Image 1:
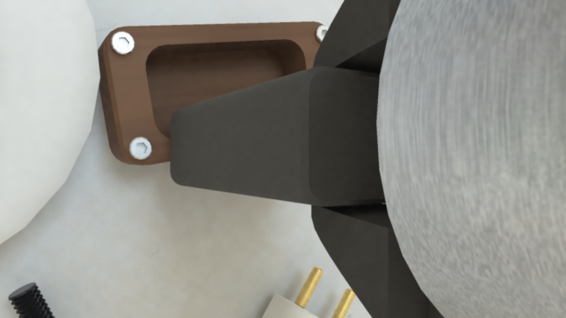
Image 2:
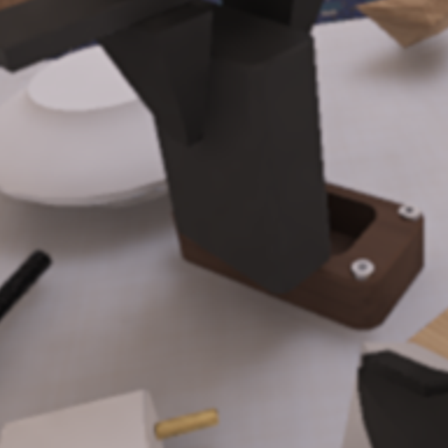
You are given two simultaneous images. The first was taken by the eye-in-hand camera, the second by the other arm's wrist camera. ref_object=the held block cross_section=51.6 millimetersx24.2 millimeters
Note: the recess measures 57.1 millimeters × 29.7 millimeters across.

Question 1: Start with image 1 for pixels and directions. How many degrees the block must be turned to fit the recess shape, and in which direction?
10° counterclockwise
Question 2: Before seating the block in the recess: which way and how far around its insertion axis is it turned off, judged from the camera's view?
clockwise 10°
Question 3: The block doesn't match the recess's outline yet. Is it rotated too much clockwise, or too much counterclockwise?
It's rotated too much clockwise.
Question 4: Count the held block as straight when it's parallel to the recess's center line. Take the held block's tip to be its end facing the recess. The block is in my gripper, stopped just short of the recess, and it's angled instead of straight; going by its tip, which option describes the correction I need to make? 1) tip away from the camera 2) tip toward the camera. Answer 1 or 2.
1
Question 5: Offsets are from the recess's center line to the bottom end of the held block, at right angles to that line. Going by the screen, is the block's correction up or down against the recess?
The correction is up on the screen.
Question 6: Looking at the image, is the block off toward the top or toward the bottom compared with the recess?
It's off toward the bottom of the image.
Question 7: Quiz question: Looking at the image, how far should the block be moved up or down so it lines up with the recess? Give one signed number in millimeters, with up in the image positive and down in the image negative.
+20.6 mm
